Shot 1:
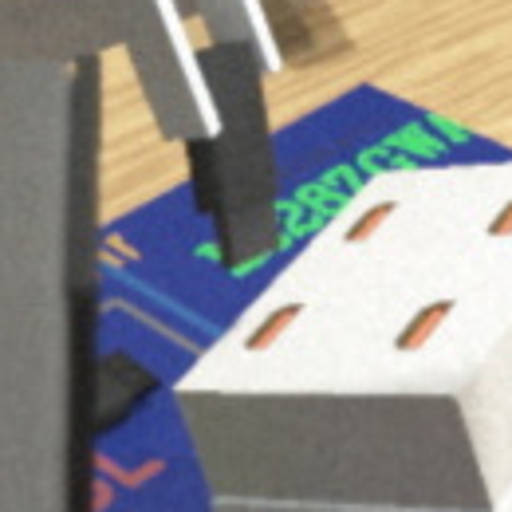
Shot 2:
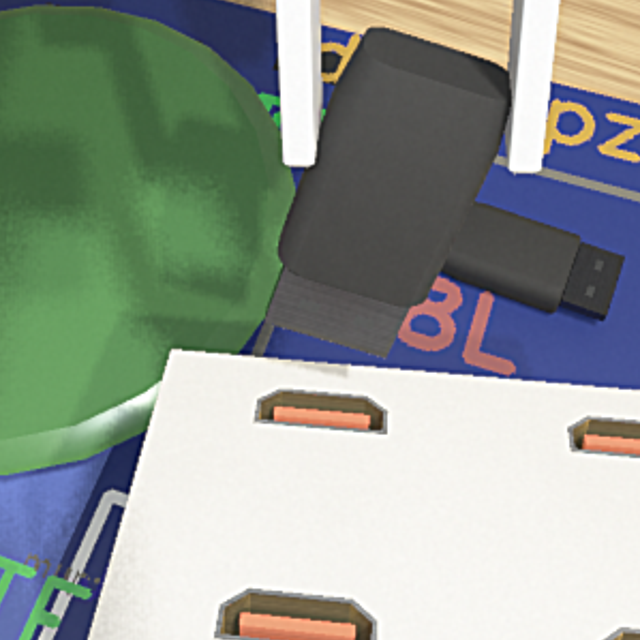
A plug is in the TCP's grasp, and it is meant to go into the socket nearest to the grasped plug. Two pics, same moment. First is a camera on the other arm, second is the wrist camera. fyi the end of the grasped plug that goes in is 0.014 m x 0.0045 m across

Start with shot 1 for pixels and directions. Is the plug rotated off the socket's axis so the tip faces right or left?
Left

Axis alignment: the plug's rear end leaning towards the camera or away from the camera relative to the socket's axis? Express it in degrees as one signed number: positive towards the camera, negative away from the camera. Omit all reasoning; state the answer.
-12

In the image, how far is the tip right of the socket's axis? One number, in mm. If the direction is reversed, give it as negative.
0.1

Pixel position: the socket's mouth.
(271, 326)

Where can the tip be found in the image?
(248, 258)

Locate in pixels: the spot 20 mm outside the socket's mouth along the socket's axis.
(233, 219)

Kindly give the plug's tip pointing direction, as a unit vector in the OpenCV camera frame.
[0.17, 0.98, 0.06]

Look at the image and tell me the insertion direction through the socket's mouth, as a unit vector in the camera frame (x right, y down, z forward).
[0.34, 0.91, 0.25]

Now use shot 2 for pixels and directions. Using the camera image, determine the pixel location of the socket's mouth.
(321, 410)

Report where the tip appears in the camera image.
(326, 328)

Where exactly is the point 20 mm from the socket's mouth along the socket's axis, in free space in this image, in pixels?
(328, 276)

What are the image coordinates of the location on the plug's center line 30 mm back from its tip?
(420, 106)

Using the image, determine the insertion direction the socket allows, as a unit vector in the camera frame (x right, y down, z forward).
[-0.02, 0.82, 0.57]

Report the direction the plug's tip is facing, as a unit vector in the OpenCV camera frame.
[-0.28, 0.77, 0.58]

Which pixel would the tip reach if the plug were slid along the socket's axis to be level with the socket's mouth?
(322, 410)

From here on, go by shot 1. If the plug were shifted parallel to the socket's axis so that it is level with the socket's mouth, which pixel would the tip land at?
(272, 326)

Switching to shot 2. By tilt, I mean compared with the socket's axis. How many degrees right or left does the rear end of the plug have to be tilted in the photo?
15° left.

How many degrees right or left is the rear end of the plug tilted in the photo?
15° right.

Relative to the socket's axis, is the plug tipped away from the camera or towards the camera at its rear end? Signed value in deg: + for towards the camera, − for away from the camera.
1
